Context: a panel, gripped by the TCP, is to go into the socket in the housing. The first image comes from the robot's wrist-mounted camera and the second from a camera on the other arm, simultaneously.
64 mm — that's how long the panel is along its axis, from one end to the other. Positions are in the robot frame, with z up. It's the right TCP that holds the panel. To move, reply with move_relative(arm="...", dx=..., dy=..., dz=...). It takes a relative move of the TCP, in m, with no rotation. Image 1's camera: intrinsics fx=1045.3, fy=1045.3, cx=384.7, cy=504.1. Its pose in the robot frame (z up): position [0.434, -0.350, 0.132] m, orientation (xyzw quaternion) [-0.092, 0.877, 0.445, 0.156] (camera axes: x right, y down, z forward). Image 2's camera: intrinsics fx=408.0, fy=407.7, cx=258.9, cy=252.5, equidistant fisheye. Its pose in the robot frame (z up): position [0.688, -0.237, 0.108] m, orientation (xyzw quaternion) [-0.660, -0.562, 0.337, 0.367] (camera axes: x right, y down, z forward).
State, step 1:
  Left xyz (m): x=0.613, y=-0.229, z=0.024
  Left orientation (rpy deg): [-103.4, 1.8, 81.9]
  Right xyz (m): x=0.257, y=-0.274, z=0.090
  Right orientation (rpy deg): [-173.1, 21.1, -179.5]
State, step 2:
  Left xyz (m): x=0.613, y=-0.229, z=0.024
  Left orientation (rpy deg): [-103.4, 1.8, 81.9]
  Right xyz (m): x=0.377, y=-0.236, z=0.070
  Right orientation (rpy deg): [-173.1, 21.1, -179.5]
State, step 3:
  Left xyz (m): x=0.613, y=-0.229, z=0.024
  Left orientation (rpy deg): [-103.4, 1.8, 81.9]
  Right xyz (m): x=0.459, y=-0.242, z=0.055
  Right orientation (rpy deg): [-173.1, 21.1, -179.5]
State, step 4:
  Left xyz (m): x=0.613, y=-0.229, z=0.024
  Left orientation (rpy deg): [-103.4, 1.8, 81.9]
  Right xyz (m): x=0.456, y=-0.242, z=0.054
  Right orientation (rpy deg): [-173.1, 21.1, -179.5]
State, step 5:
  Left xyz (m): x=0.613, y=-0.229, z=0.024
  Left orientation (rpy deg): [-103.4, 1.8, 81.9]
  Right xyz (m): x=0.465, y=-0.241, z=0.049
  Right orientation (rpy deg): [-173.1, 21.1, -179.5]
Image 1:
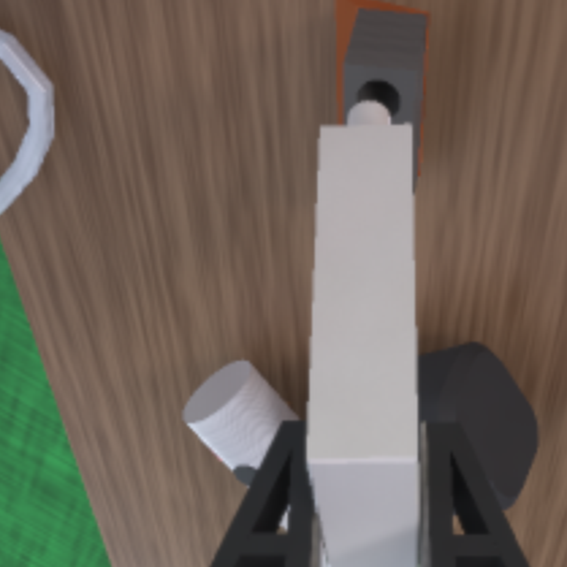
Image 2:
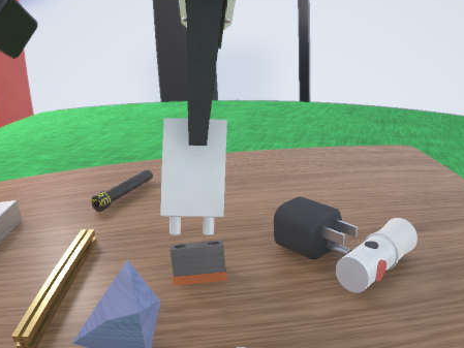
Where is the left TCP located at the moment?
x=0.613, y=-0.229, z=0.024

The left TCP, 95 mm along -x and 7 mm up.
move_relative(arm="left", dx=-0.095, dy=0.000, dz=0.007)
